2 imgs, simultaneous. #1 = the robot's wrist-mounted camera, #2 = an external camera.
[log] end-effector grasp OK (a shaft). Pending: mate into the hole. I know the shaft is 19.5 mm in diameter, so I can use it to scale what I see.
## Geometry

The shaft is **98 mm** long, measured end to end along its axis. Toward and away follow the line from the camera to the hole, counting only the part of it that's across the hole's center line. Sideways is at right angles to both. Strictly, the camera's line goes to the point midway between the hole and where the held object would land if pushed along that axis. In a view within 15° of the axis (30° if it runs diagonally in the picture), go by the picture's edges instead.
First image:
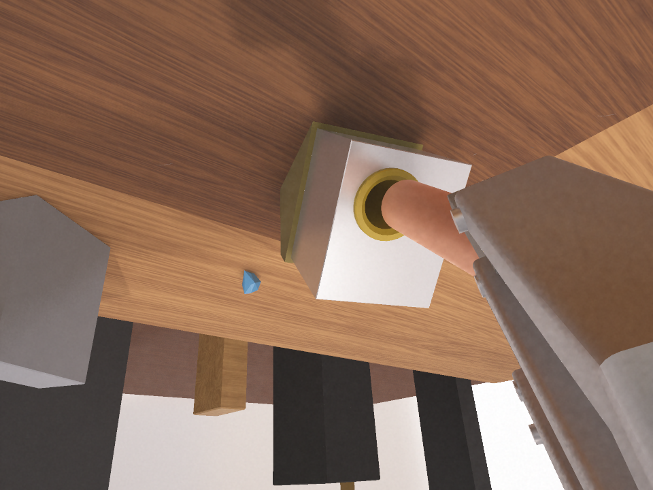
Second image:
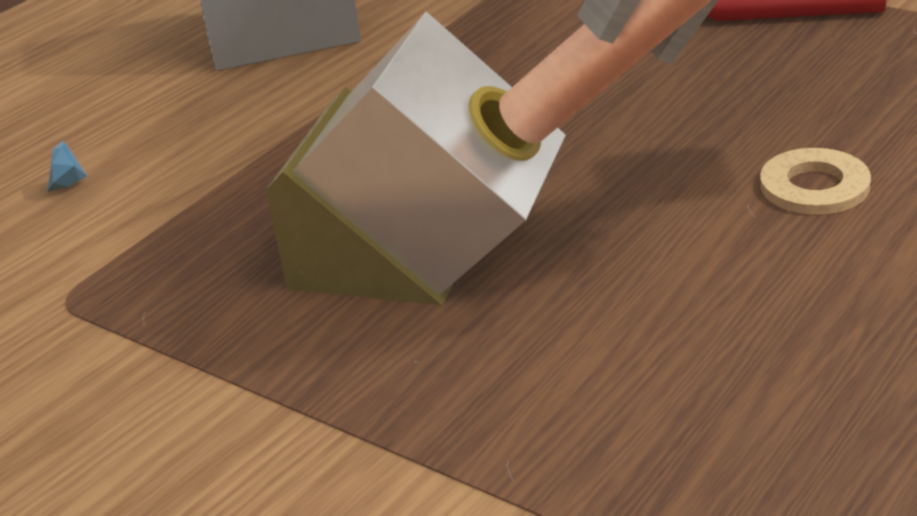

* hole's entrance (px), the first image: (390, 206)
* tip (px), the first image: (405, 205)
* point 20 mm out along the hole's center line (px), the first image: (414, 220)
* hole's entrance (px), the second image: (507, 120)
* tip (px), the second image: (522, 118)
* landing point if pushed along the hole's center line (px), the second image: (510, 129)
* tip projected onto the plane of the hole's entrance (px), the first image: (398, 201)
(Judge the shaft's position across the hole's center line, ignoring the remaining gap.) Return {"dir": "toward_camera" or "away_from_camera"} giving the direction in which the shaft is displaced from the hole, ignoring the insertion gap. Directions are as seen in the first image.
{"dir": "away_from_camera"}
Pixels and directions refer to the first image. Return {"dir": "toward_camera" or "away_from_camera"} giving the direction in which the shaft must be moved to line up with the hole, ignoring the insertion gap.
{"dir": "toward_camera"}
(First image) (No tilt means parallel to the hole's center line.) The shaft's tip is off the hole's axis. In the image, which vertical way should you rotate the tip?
Up
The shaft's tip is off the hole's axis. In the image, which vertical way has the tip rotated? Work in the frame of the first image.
Down
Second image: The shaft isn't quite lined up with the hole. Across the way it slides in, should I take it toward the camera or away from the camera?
away
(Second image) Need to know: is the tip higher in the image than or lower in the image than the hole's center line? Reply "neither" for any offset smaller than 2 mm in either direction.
lower
